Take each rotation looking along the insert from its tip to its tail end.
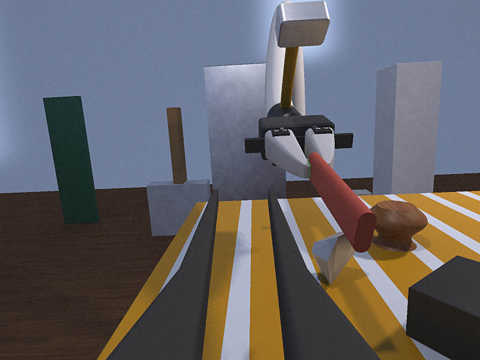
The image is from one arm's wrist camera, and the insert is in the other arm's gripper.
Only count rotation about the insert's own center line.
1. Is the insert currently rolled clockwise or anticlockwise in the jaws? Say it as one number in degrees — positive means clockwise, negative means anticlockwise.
6
